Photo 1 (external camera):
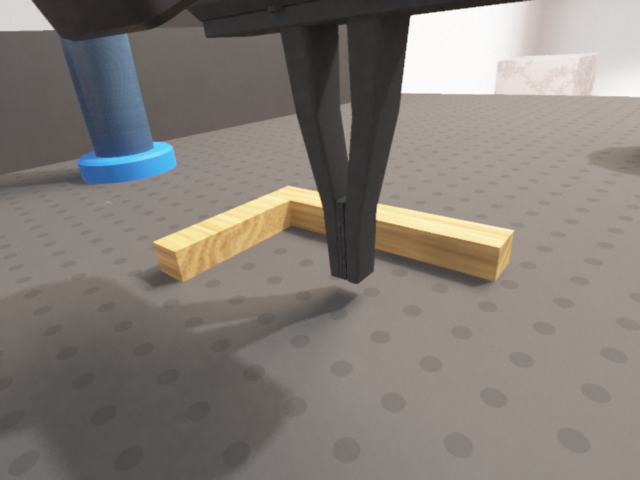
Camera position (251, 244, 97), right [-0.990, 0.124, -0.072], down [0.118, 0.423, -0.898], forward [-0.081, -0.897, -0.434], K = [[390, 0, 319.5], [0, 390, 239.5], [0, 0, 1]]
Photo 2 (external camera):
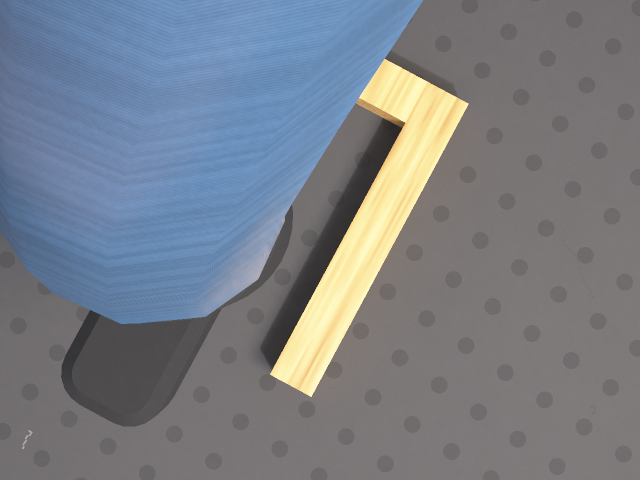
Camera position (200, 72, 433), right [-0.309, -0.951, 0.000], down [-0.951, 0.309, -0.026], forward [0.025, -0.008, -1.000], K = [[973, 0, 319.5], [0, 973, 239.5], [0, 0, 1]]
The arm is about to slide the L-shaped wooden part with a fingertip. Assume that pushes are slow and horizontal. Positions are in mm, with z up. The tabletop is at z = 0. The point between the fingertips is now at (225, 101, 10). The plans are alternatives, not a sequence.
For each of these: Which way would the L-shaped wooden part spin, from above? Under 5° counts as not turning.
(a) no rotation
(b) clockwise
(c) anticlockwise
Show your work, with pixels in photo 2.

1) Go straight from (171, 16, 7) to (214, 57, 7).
Center of mass: (356, 176)
Path: (463, 290) to (342, 225)
Looking along the push, its line passes 22 mm left of the center of mass.
Pushing on the left turns it clockwise.
Answer: b

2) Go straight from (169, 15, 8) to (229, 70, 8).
Center of mass: (356, 176)
Path: (465, 293) to (303, 202)
Looking along the push, its line passes 21 mm left of the center of mass.
Pushing on the left turns it clockwise.
Answer: b

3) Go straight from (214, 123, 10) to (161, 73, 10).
Center of mass: (356, 176)
Path: (197, 272) to (345, 351)
Looking along the push, its line passes 70 mm right of the center of mass.
Pushing on the right turns it counterclockwise.
Answer: c
